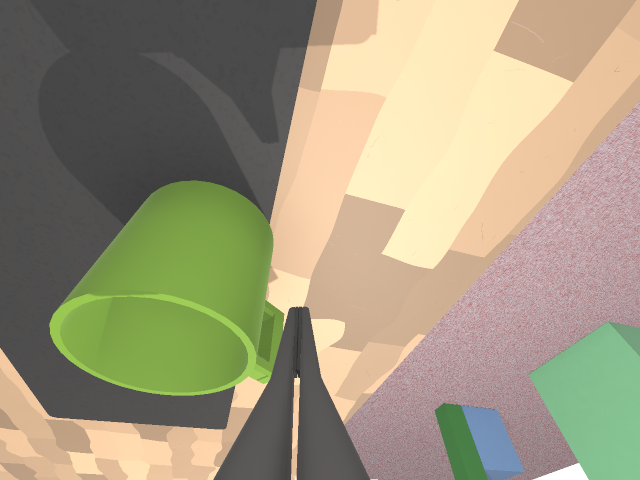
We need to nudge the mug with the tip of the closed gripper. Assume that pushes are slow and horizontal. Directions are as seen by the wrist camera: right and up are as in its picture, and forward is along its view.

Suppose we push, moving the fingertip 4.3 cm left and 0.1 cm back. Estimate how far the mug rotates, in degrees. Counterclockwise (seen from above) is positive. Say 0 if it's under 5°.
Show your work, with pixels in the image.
The push goes from (299, 310) to (198, 311).
In the image, it goes mostly left.
The center of mass is at (201, 281). Projected to the push's height, it's at (180, 336).
The push's line passes above the center of mass.
Pushing left, above the center of mass, turns it counterclockwise.
Answer: 16
